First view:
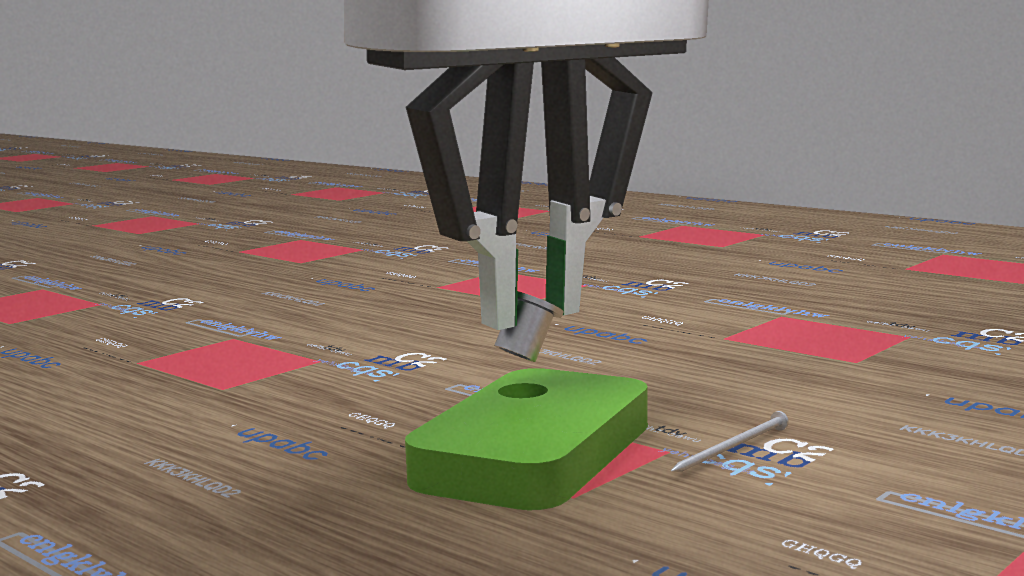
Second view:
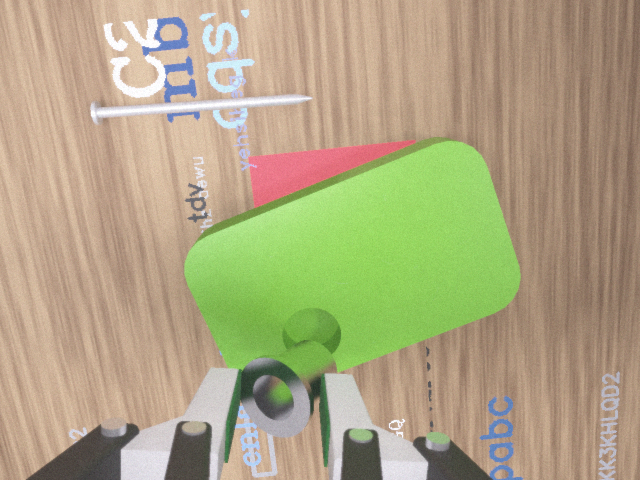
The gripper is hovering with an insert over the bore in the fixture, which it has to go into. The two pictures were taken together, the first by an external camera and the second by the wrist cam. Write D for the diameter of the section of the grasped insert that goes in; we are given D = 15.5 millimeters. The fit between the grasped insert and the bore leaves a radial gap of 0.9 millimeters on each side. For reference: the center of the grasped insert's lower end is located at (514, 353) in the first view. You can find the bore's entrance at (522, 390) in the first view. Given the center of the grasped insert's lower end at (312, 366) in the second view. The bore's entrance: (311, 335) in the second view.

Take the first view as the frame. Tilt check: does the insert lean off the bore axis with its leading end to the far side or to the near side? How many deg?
Near side, 21°

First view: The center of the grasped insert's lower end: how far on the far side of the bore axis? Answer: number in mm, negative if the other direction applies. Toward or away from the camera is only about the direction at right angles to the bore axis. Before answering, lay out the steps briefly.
The first view: leading end at (514, 353), bore at (522, 390)
The second view: leading end at (312, 366), bore at (311, 335)
Let g be the gap along the axis, d the offset away from the first view's camera, and s the offset to the right in the first view
s ≈ -2.4 mm
In the first view it looks 12.7 mm out along the axis: 0.95 g + 0.3 d = 12.7
In the second view it looks -0.4 mm across the axis (right is positive): -0.7 d - 0.71 s = -0.4
Solving: g = 12.4 mm, d = 3.0 mm
Answer: 3.0

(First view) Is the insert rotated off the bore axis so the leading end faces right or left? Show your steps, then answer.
Leading end at (514, 353)
10 mm back along its center line: (525, 327)
If it were straight, that would be at (514, 325)
The difference has a component of 11.4 px right
At about 2.9 px/mm, that's 11.4 / 2.9 = 3.9 mm
Its tail end leans asin(3.9 / 10) = 23° that way, so its leading end points left
Answer: Left
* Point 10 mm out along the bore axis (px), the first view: (522, 362)
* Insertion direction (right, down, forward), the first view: [0.03, 0.98, 0.22]
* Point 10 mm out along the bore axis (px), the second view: (312, 350)
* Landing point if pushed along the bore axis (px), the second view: (311, 347)
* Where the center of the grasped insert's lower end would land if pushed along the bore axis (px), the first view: (515, 388)

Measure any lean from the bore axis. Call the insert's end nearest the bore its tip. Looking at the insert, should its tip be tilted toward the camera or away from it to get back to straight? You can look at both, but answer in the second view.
toward

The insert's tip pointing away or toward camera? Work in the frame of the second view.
away

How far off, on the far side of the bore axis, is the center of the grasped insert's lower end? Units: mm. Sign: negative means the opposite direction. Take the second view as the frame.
3.8
